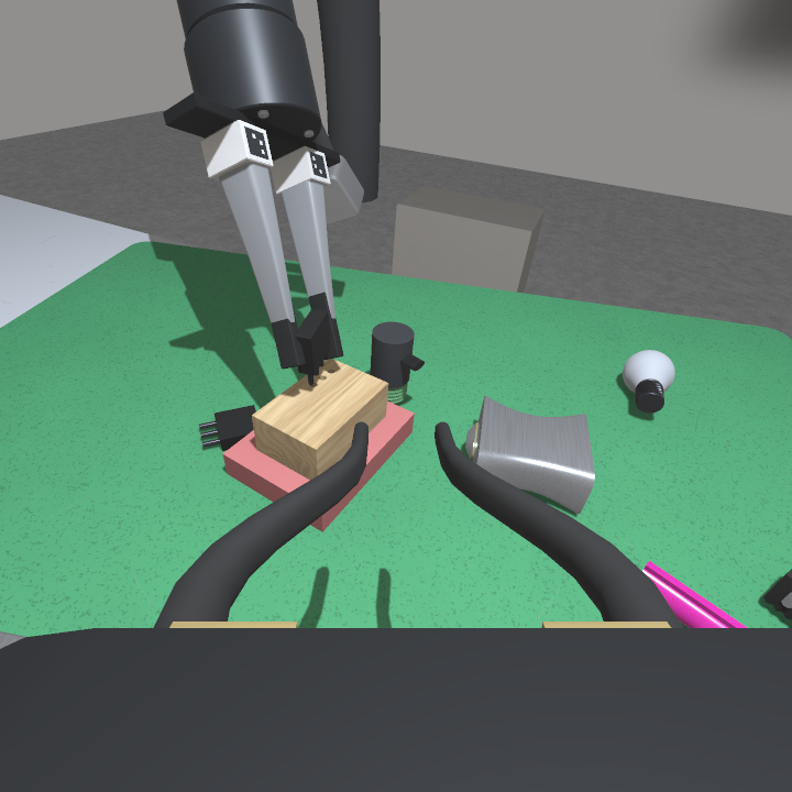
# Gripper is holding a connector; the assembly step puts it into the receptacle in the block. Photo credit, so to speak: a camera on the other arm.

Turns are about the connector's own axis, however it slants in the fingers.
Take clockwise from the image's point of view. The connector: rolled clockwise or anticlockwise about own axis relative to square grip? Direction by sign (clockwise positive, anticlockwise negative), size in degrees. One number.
-19
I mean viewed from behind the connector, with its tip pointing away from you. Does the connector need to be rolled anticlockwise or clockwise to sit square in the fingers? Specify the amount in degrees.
Clockwise, 19°
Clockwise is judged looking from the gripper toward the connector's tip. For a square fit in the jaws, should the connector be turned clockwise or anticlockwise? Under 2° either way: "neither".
Clockwise
